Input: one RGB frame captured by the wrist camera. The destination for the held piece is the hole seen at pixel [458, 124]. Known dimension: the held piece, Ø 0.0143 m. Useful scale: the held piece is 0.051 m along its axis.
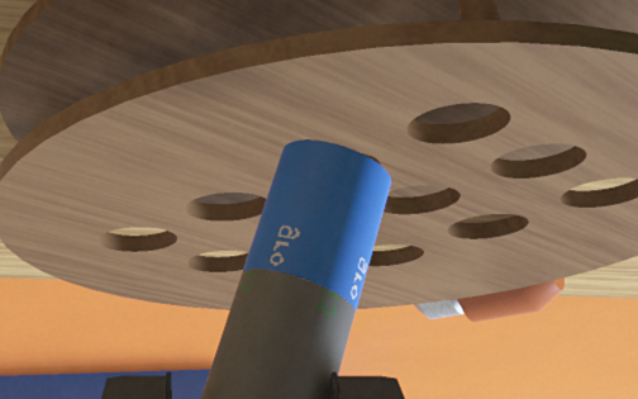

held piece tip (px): (336, 164)
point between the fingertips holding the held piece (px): (250, 392)
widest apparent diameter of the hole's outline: 104 px
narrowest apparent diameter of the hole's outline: 39 px
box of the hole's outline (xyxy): [406, 102, 510, 144]
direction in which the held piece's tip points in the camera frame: [0.33, -0.83, 0.44]
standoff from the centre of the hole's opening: 10.4 mm
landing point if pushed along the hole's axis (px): (328, 90)
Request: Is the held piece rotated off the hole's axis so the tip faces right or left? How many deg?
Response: 21.3° right
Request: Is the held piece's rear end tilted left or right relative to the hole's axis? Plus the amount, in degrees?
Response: 21.3° left
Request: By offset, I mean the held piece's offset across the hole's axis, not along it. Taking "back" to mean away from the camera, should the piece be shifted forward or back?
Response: back
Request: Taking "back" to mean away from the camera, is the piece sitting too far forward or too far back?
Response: too far forward
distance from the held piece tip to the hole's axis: 24.0 mm
